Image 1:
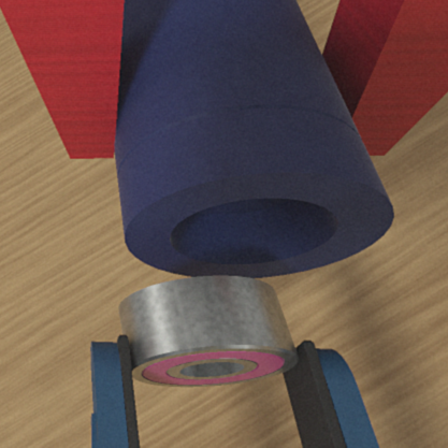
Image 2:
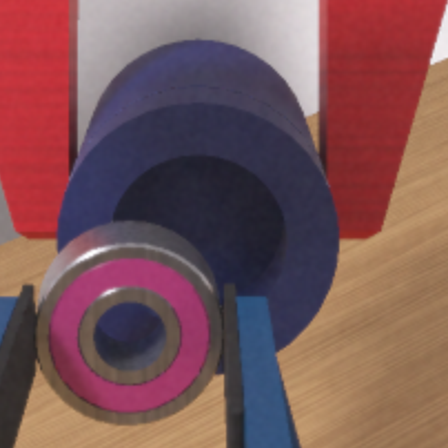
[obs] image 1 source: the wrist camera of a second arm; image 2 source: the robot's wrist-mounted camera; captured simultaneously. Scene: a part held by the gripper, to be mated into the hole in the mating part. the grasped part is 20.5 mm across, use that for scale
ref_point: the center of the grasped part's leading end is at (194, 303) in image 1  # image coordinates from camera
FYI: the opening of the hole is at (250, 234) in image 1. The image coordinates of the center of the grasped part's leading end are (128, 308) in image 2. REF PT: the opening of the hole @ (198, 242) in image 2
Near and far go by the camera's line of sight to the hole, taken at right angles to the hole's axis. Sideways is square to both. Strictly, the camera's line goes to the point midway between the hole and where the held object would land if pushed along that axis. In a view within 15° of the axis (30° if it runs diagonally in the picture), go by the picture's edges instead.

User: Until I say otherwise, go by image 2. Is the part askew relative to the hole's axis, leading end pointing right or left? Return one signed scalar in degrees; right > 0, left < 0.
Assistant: -4
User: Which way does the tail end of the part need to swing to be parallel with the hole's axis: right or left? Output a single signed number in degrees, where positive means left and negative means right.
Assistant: 4
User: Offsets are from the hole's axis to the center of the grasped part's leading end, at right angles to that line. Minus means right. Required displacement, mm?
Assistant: -7.3 mm
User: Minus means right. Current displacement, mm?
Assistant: 7.3 mm
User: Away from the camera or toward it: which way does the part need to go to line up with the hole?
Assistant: toward
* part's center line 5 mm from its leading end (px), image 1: (204, 343)
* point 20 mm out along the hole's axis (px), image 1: (297, 406)
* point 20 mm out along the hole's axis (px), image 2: (197, 304)
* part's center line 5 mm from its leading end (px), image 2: (129, 325)
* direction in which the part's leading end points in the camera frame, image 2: [-0.06, -0.16, 0.99]
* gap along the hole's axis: 7.4 mm
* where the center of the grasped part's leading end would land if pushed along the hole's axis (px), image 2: (132, 285)
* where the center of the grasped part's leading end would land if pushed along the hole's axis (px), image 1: (184, 250)
